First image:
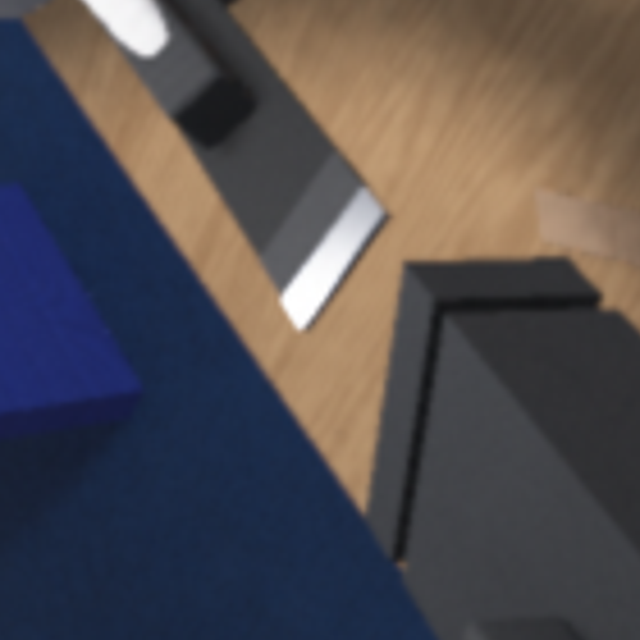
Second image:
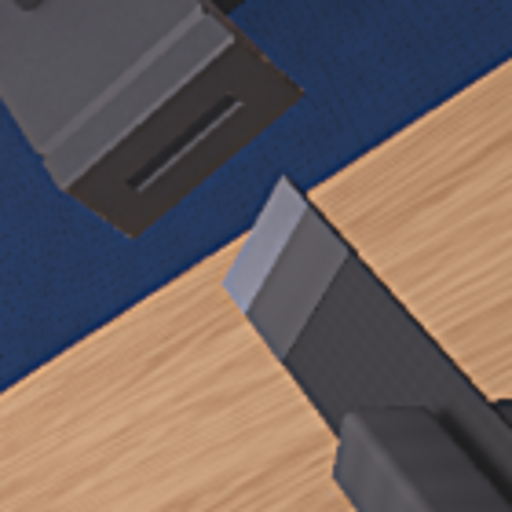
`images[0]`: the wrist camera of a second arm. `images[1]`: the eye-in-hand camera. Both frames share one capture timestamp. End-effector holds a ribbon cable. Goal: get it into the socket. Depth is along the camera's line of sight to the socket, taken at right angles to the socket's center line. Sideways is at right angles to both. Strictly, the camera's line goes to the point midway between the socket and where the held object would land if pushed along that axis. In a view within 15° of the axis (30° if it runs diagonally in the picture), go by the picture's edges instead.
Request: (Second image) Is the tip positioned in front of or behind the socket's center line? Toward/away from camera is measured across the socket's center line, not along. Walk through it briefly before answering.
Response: The second image: tip at (255, 231), socket at (182, 143)
The first image: tip at (345, 272), socket at (459, 388)
Let g be the gap along the axis, d the offset away from the second image's camera, and s the offset to the right in the second image
s ≈ 0.0 mm
In the second image it looks 10.3 mm out along the axis: 0.75 g + 0.66 d = 10.3
In the first image it looks 12.5 mm out along the axis: 0.76 g - 0.27 d - 0.58 s = 12.5
Solving: g = 15.7 mm, d = -2.2 mm
Final answer: In front
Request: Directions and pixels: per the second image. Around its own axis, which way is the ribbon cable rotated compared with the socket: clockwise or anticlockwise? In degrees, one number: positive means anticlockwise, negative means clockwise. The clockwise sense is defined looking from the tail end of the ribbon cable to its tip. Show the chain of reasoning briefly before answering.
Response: Across its tip, its midline runs from (225, 284) to (286, 176)
Matched to the socket, that would run from (201, 274) to (311, 186)
So it's rolled about 25° anticlockwise
Final answer: 25
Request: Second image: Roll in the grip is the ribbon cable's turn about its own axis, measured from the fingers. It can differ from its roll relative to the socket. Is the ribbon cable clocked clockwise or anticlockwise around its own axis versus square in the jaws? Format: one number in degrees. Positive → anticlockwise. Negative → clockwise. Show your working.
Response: Across its tip, its midline runs from (225, 284) to (286, 176)
Square in the fingers, that would run from (245, 285) to (266, 175)
So it's rolled about 17° clockwise
Final answer: -17
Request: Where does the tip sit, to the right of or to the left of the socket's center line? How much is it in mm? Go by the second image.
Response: 0.0 mm
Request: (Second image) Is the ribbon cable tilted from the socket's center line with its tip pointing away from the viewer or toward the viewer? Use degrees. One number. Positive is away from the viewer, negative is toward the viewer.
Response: -1
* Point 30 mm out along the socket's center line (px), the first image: (299, 178)
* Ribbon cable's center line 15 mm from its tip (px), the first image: (279, 177)
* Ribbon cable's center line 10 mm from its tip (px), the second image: (319, 310)
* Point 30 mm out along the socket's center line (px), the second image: (360, 359)
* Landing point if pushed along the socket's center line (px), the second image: (173, 132)
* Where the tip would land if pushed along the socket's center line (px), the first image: (434, 392)
